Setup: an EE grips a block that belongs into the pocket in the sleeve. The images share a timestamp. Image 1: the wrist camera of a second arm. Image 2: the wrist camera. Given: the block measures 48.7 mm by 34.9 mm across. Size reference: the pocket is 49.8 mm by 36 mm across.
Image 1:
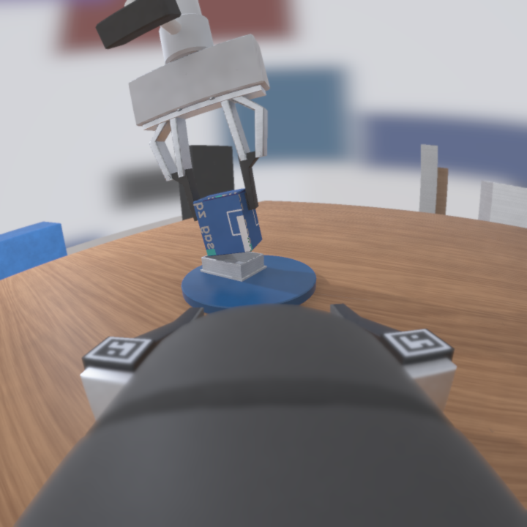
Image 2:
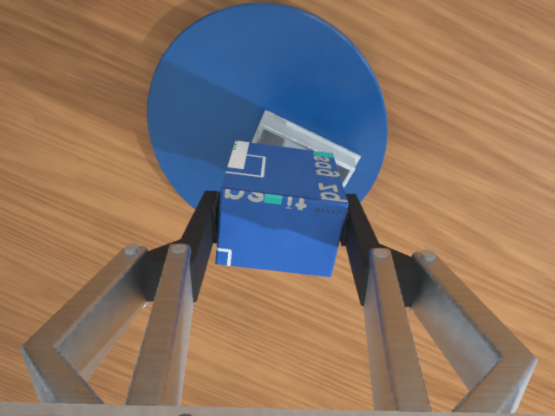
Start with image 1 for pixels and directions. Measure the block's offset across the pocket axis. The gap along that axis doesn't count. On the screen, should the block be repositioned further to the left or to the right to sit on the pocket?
It should be repositioned further to the left.

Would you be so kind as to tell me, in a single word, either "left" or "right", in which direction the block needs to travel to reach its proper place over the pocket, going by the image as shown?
left

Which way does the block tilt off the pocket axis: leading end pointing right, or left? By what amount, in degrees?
Right, 10°

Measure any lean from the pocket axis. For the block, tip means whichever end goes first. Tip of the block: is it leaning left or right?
Right.

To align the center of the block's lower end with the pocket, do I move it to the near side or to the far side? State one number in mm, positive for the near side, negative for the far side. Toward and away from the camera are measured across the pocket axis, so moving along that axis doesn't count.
-5.0

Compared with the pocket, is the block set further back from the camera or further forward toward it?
Further forward

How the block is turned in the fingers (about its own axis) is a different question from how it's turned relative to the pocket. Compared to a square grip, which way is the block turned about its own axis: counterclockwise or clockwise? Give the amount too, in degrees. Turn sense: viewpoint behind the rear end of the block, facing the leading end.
Clockwise, 6°

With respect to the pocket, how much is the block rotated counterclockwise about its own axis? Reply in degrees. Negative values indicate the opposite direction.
16

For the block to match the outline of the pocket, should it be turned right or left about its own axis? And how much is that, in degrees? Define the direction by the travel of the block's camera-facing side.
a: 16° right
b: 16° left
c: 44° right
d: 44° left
b
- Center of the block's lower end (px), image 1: (235, 248)
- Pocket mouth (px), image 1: (232, 255)
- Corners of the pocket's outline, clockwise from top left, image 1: (203, 257), (225, 248), (261, 253), (240, 264)
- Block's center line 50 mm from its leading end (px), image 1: (223, 201)
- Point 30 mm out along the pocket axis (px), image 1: (230, 227)
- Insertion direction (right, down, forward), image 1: [0.04, 0.94, 0.33]
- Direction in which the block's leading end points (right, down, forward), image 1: [0.21, 0.92, 0.34]
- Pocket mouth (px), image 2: (292, 177)
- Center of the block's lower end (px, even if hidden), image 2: (279, 178)
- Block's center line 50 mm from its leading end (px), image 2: (279, 226)
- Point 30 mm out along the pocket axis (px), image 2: (283, 204)
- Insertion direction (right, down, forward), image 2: [0.18, -0.49, 0.85]
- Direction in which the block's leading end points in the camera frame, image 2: [0.01, -0.46, 0.89]
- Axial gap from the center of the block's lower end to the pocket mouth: 9.0 mm
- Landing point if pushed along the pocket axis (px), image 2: (282, 170)
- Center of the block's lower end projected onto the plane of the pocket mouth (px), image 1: (236, 256)
